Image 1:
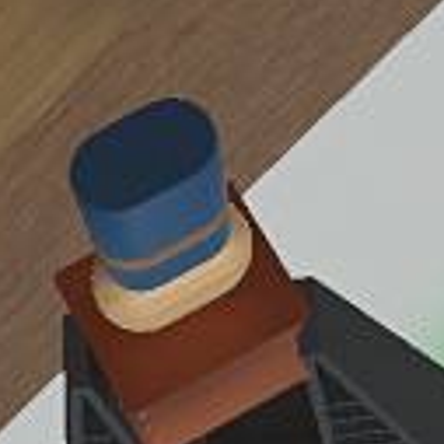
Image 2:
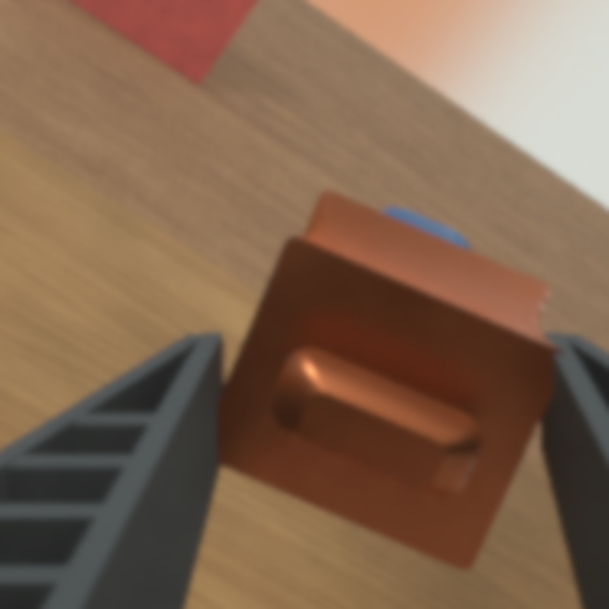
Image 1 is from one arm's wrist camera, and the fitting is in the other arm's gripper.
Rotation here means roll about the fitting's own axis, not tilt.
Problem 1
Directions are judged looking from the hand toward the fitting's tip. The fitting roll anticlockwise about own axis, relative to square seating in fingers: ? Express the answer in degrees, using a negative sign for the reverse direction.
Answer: -23

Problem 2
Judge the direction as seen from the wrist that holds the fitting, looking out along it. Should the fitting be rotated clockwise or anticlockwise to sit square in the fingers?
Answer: Anticlockwise

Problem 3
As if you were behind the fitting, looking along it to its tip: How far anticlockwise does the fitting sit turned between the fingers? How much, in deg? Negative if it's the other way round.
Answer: -23
